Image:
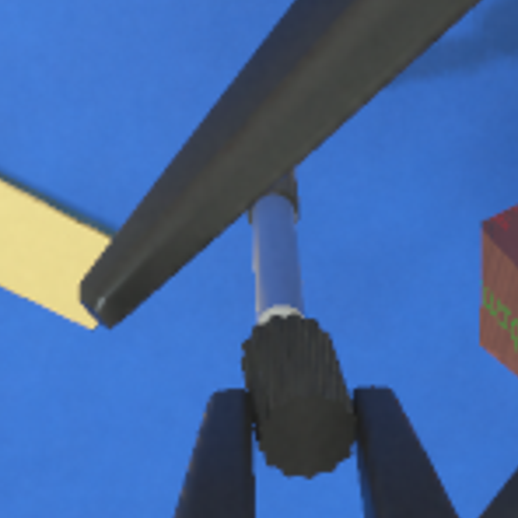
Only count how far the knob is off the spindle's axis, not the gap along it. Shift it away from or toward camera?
Away

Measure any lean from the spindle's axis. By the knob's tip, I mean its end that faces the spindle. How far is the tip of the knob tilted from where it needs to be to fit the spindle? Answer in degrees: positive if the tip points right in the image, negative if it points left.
-5°
